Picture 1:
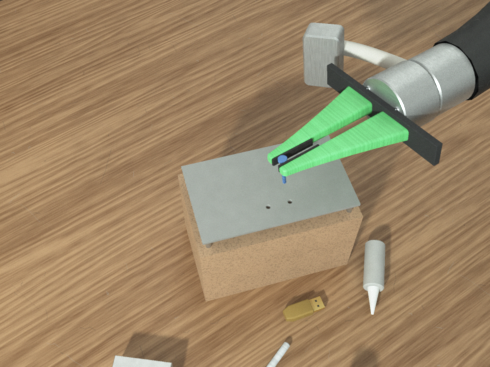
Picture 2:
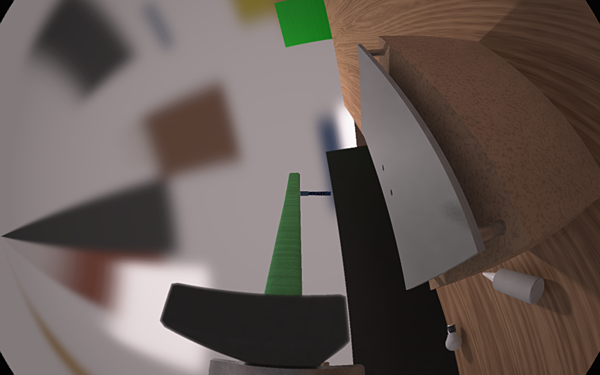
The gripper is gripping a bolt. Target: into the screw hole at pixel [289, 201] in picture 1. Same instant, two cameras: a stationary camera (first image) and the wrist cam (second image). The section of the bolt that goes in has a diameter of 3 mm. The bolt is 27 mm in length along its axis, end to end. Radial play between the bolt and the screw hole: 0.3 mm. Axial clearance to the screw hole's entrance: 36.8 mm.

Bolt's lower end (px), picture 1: (284, 182)
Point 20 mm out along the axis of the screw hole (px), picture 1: (291, 188)
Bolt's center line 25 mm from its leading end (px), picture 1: (282, 159)
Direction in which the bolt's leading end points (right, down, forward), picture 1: [0.11, 0.68, 0.72]
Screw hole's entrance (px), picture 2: (391, 192)
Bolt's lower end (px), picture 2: (330, 193)
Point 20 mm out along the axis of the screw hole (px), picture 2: (359, 197)
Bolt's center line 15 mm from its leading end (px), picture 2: (307, 193)
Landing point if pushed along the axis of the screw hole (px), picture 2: (387, 184)
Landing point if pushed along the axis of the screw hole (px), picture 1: (281, 206)

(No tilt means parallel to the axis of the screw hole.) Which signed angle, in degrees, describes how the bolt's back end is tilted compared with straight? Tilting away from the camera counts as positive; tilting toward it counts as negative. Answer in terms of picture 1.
+9°

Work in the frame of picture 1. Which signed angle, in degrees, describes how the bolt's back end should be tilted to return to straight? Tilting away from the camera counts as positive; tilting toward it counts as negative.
-9°

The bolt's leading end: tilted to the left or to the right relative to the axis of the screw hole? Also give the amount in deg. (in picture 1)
Right, 8°

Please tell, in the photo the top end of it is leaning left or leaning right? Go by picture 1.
left

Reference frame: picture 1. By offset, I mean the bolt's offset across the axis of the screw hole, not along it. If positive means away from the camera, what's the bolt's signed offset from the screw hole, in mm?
-5.9 mm

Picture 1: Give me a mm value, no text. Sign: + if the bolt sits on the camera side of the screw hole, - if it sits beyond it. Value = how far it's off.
5.9

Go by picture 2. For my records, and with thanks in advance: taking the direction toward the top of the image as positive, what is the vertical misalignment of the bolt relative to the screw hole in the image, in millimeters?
+5.6 mm

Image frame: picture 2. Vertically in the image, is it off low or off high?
High

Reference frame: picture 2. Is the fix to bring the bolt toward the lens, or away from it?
Toward the lens, 6.6 mm.
